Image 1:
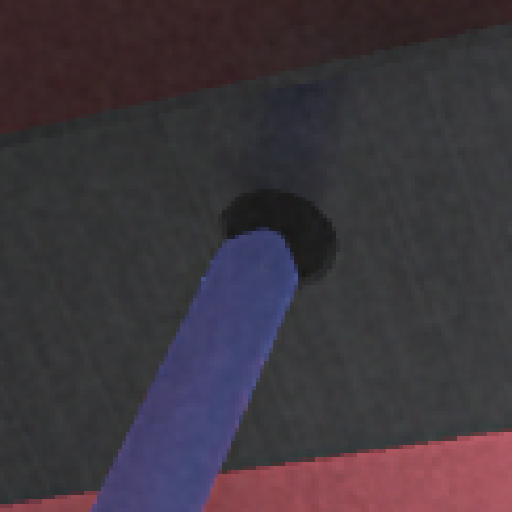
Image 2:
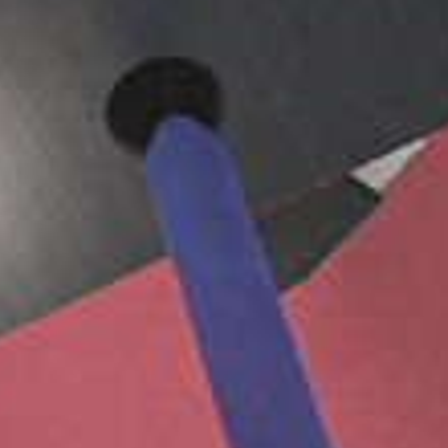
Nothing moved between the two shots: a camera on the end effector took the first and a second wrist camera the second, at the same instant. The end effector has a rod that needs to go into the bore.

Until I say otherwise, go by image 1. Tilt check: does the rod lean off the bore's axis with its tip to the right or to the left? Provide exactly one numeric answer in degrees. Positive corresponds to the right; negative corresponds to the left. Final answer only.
4
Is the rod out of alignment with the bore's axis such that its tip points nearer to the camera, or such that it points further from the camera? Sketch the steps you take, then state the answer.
If it were straight, the rod would be seen about 36° from end-on
It's seen about 32° from end-on
Its tail end leans 36 - 32 = 4° nearer to the camera, so its tip points further from the camera
So: further
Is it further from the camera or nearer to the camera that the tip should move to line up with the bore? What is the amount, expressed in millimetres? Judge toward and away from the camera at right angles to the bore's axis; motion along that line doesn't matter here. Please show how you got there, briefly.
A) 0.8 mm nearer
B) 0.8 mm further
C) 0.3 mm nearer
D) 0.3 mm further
Image 1: tip at (266, 247), bore at (276, 240)
Image 2: tip at (176, 132), bore at (166, 108)
Let g be the gap along the axis, d the offset away from image 1's camera, and s the offset to the right in image 1
s ≈ -0.6 mm
In image 1 it looks 0.8 mm out along the axis: 0.58 g + 0.81 d = 0.8
In image 2 it looks 2.2 mm out along the axis: 0.55 g - 0.78 d - 0.3 s = 2.2
Solving: g = 2.5 mm, d = -0.8 mm
So: B
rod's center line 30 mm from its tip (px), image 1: (176, 445)
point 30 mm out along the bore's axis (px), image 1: (207, 461)
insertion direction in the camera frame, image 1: [0.23, -0.51, 0.83]
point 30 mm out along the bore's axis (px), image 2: (221, 320)
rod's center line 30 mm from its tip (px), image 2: (253, 369)
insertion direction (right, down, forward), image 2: [-0.23, -0.52, 0.82]
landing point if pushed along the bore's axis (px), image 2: (171, 116)
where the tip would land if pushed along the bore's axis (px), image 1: (271, 231)
